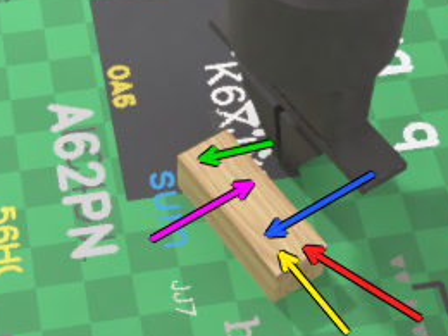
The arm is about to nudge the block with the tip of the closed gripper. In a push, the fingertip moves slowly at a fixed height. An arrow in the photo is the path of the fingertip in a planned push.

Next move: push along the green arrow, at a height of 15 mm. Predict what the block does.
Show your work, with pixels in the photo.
The push goes from (270, 143) to (202, 159).
In the photo, it goes mostly left.
The center of mass is at (249, 214).
The push's line passes above the center of mass.
Pushing left, above the center of mass, turns it counterclockwise.
Answer: It slides, and turns counterclockwise by about 30° (seen from above).
